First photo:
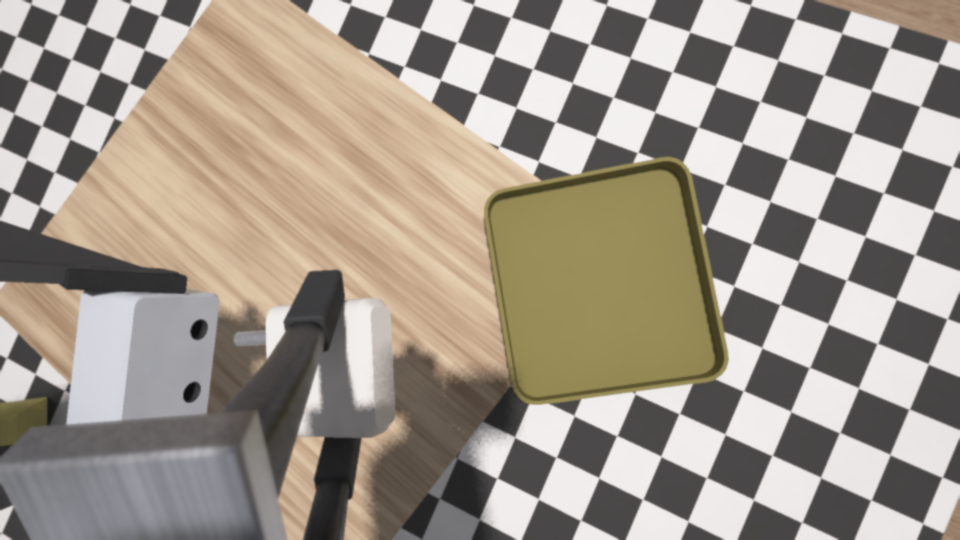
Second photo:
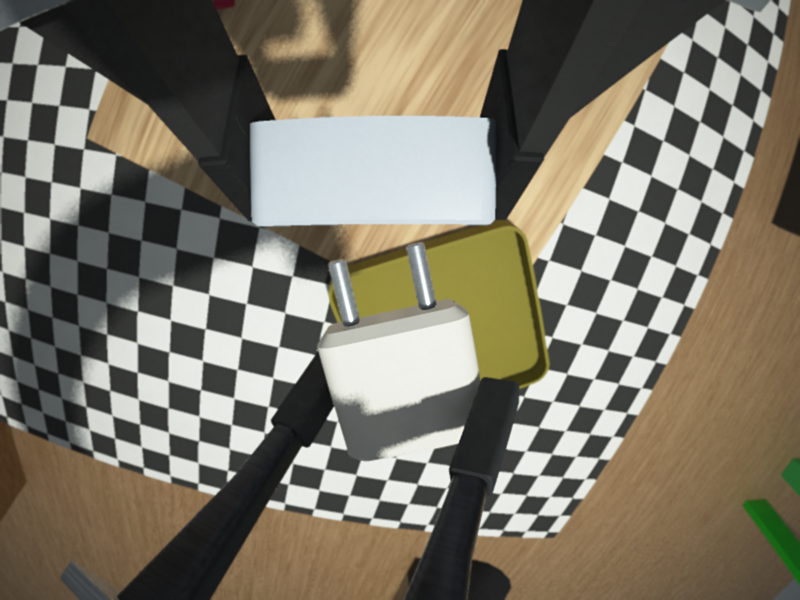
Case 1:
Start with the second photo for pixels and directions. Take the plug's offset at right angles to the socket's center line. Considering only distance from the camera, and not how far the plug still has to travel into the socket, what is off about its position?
It is too far from the camera

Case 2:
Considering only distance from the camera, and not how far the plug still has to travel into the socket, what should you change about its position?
Move it closer to the camera

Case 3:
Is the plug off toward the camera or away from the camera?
away from the camera

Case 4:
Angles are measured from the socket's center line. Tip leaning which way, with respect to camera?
Away from the camera.

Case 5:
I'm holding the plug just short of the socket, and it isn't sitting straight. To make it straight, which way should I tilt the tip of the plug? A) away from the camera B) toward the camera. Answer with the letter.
B

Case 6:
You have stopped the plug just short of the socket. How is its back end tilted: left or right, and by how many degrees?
Right, 12.0°

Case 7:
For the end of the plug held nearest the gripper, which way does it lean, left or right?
right

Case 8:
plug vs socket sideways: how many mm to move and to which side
2 mm, right

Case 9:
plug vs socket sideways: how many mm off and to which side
2 mm, left

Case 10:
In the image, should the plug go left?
No
